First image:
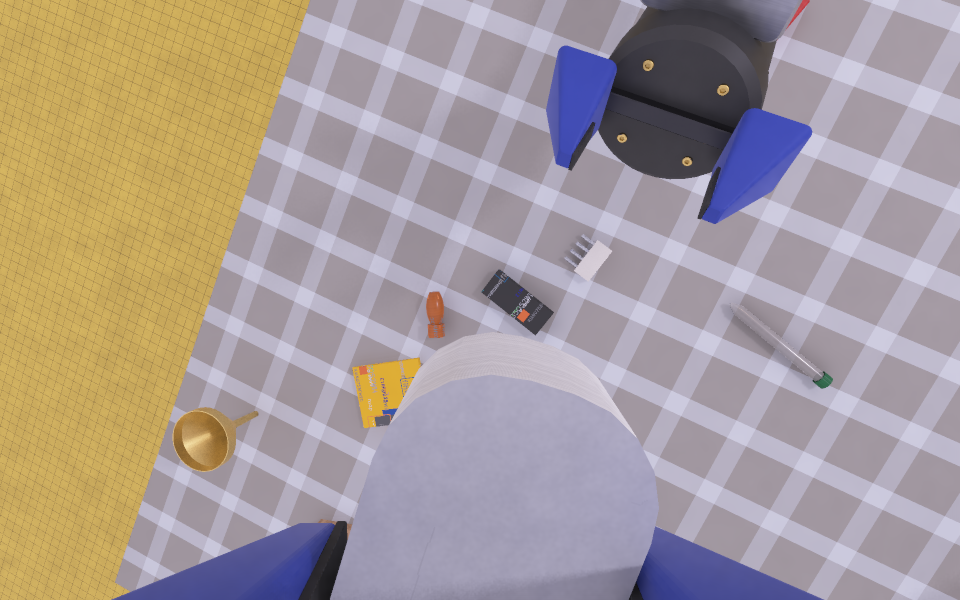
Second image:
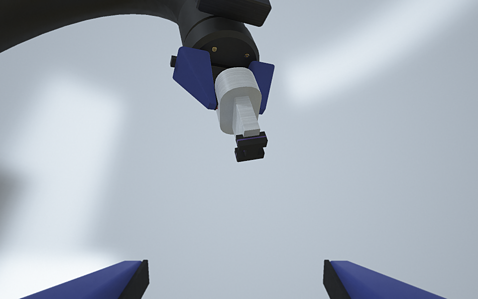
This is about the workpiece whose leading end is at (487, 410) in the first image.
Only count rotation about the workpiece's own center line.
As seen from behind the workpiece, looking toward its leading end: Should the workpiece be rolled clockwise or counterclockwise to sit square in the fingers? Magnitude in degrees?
18 deg counterclockwise
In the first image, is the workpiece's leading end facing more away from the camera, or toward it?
Away
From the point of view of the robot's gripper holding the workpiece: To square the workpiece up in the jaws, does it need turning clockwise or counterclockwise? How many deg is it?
18 deg counterclockwise
